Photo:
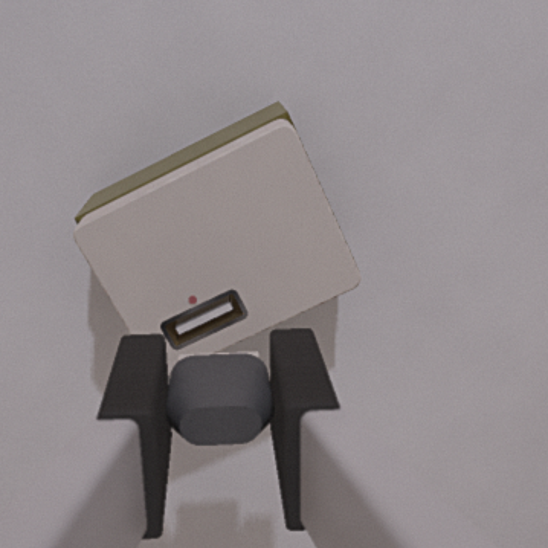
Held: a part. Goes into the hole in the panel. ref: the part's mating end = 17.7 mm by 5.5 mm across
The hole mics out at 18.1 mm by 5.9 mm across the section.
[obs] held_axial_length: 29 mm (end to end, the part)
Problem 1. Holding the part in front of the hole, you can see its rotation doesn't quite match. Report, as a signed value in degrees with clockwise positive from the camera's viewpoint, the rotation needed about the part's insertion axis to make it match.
-24.8 degrees
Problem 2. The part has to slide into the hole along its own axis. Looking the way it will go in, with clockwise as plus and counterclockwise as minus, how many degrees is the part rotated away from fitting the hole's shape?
+24.8°
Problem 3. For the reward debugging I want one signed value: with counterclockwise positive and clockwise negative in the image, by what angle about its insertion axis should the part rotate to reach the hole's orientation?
24.8°
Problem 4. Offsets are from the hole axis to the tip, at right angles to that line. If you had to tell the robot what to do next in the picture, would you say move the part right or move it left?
I'd say move it left.
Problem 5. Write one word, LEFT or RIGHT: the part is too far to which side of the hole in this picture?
RIGHT
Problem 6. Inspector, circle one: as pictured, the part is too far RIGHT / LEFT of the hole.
Right
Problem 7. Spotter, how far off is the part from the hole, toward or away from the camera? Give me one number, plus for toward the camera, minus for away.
-5.8 mm
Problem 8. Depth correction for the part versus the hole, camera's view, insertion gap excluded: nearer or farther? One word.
nearer
